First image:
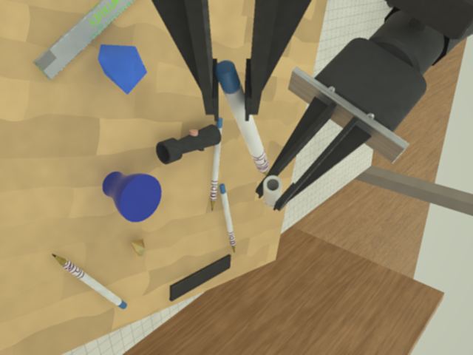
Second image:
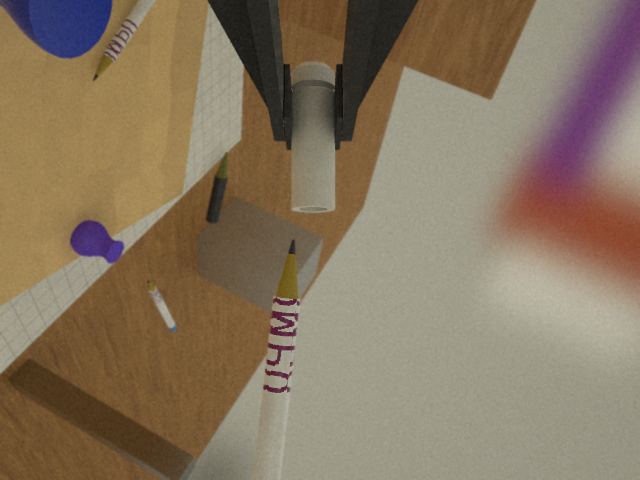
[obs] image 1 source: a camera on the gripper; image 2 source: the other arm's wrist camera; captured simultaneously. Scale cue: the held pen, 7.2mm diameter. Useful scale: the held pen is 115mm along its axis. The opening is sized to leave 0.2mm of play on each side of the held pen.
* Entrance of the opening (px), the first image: (272, 184)
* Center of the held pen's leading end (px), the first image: (266, 175)
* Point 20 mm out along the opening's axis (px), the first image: (273, 175)
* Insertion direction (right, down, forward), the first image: [0.07, 0.29, 0.95]
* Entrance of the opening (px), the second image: (313, 209)
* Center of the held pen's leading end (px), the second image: (293, 239)
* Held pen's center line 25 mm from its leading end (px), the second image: (282, 333)
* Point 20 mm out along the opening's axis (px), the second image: (313, 283)
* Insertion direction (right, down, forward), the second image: [0.00, -1.00, 0.10]
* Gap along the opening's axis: 8 mm
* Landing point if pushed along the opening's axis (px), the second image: (293, 209)
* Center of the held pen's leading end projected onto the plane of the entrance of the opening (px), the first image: (266, 179)
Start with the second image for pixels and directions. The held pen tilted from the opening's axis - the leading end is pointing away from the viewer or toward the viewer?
Toward
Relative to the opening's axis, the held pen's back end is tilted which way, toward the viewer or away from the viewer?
Away
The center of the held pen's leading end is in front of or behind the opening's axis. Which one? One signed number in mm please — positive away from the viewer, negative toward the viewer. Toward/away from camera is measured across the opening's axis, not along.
0
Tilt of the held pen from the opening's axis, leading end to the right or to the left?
Right
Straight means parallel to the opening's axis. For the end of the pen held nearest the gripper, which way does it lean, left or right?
left
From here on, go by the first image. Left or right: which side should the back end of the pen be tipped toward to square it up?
Right
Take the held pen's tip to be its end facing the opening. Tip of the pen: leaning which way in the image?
Right
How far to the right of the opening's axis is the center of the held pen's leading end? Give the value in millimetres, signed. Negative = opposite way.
-4
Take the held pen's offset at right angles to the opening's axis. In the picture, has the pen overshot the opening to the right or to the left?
It has overshot to the left.
